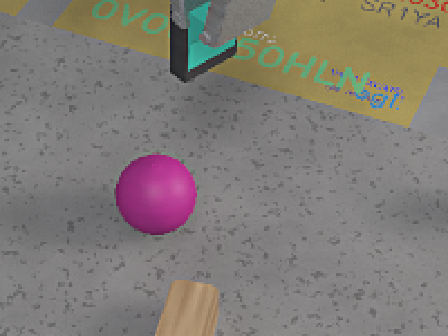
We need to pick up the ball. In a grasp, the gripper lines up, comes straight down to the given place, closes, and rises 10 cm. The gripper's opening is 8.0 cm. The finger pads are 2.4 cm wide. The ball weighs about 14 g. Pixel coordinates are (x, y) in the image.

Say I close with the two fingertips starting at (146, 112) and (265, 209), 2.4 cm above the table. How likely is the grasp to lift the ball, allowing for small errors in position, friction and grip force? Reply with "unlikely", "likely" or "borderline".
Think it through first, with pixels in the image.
Way in: clear.
The fingers overlap it by 0.4 cm from their tips.
They meet a corner or a slope.
That's too steep for friction to hold.
Answer: unlikely
